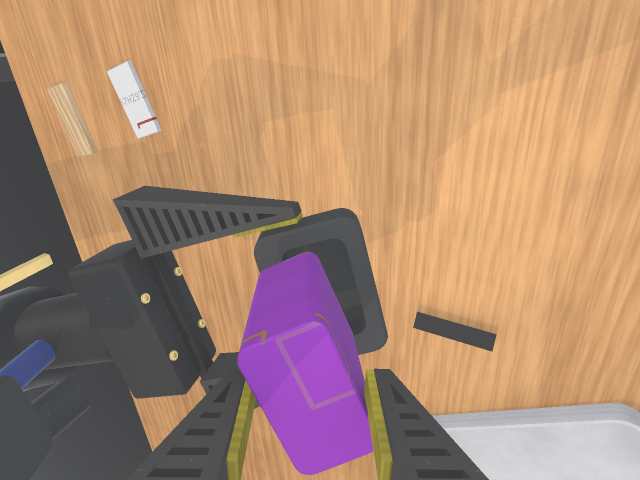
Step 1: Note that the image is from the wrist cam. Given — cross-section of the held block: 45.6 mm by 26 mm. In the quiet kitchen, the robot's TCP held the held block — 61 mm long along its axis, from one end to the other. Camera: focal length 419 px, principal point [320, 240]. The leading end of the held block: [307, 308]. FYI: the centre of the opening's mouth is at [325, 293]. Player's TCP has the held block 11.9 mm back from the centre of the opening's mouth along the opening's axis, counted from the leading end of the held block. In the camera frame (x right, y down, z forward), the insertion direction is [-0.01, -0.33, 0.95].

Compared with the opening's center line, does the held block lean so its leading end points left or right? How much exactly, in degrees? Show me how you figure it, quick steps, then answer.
Leading end at [307, 308]
50 mm back along its center line: [310, 380]
If it were straight, that would be at [303, 387]
The difference has a component of 6.7 px right
At about 3.34 px/mm, that's 6.7 / 3.34 = 2.0 mm
Its rear end leans asin(2.0 / 50) = 2° that way, so its leading end points left
=> Left, 2°
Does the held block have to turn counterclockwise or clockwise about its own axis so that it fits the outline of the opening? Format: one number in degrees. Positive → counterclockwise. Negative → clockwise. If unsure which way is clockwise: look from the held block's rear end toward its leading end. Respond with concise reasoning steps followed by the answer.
Across its leading end, its midline runs from [279, 319] to [334, 296]
Matched to the opening, that would run from [278, 315] to [335, 300]
So it's rolled about 8° counterclockwise
=> -8
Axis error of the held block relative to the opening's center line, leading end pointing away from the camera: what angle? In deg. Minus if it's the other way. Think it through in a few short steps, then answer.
Leading end at [307, 308]
50 mm back along its center line: [310, 380]
If it were straight, that would be at [303, 387]
The difference has a component of 7.6 px toward the camera
At about 2.78 px/mm, that's 7.6 / 2.78 = 2.7 mm
Its rear end leans asin(2.7 / 50) = 3° that way, so its leading end points away from the camera
=> 3
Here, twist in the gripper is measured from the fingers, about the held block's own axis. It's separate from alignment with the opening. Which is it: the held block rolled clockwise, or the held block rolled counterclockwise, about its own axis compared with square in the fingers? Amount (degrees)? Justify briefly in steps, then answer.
Across its leading end, its midline runs from [279, 319] to [334, 296]
Square in the fingers, that would run from [277, 308] to [336, 307]
So it's rolled about 24° counterclockwise
=> Counterclockwise, 24°
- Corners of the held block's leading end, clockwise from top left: [256, 273], [313, 249], [354, 340], [301, 362]
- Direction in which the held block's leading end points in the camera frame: [-0.05, -0.27, 0.96]
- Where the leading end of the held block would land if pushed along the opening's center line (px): [307, 295]
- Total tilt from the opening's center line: 4°
